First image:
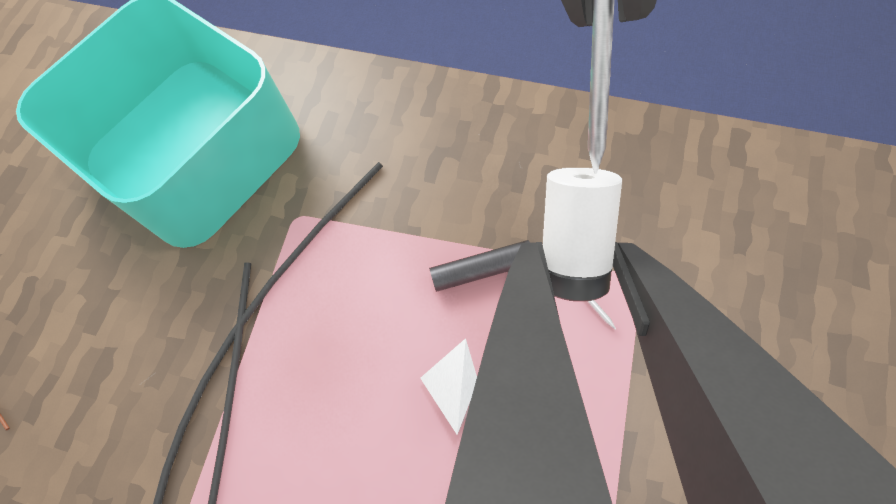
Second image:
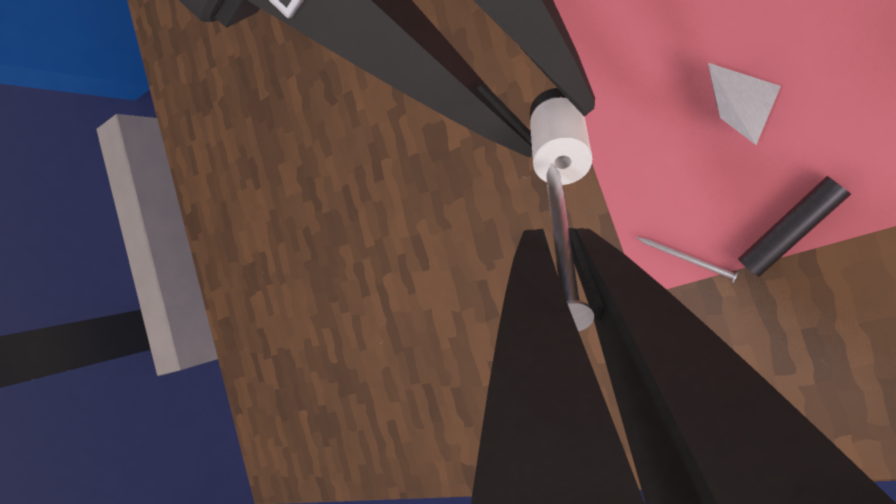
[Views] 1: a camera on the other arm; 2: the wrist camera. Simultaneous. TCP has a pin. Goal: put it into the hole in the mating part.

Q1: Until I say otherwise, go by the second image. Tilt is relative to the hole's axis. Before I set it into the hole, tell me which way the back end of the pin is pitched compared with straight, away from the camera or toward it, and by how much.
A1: Toward the camera by 5°

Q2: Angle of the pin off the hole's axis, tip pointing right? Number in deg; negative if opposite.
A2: -1

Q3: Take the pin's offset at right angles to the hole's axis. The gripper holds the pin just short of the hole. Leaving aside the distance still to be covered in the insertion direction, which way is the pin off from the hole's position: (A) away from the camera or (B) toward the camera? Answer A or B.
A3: B

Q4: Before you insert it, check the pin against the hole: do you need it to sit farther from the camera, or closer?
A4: Farther
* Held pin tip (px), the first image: (595, 173)
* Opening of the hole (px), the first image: (584, 176)
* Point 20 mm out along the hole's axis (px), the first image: (591, 99)
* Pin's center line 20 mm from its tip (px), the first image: (599, 95)
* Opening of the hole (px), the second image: (562, 162)
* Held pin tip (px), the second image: (551, 163)
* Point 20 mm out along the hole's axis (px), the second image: (567, 201)
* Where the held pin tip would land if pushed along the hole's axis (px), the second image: (551, 160)
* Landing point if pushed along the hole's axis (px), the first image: (594, 179)

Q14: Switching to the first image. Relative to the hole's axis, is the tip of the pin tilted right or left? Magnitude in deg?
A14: 3° right
